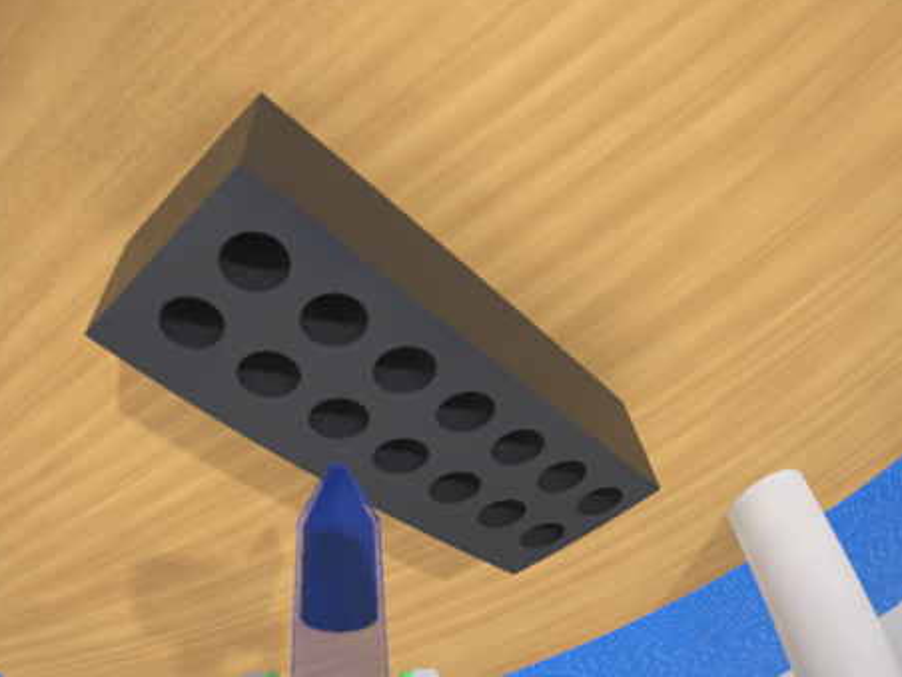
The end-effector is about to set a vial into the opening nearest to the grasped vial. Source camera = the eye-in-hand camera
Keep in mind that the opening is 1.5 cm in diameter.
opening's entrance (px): [334, 320]
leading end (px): [337, 468]
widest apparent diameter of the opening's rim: 69 px
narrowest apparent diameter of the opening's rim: 54 px
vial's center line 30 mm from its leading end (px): [339, 613]
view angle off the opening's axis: 39°
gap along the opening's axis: 34.7 mm
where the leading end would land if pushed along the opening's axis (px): [336, 345]
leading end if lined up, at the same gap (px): [334, 442]
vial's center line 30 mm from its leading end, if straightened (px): [339, 613]
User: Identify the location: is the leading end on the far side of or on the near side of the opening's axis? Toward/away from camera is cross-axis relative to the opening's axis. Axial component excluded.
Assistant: far side
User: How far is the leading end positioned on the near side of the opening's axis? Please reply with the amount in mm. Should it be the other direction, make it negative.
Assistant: -7.2
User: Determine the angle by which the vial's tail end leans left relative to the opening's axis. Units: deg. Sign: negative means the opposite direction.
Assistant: 0
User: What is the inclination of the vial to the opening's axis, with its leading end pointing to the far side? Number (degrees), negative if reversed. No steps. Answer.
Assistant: -1
